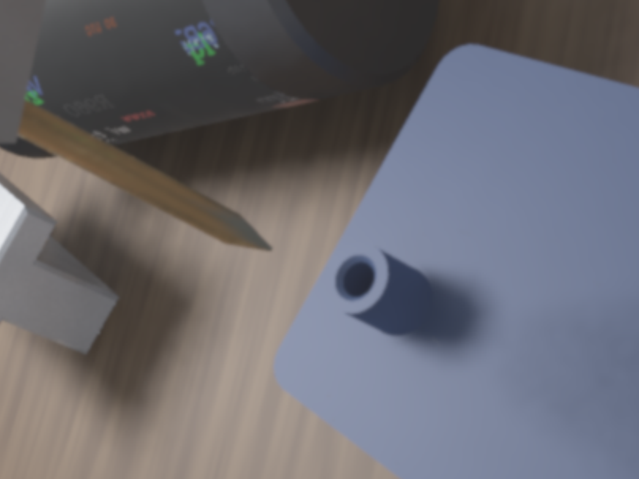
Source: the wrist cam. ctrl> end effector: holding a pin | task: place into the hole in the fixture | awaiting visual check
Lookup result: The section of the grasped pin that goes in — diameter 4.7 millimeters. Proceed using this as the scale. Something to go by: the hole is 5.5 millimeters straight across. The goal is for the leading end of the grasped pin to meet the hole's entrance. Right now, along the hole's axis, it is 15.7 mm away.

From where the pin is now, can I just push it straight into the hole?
Not yet. Tilt the pin's tail end 11.3 degrees nearer to the camera, pivoting on its tip. Move the pin 2.0 mm toward the top of the picture and 1.7 mm nearer to the camera. Then guide it straight in.
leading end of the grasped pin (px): (270, 249)
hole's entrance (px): (355, 277)
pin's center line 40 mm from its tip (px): (37, 125)
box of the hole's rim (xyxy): [339, 260, 371, 295]
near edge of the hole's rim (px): (369, 284)
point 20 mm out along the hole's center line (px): (265, 230)
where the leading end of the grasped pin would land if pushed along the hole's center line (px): (340, 285)
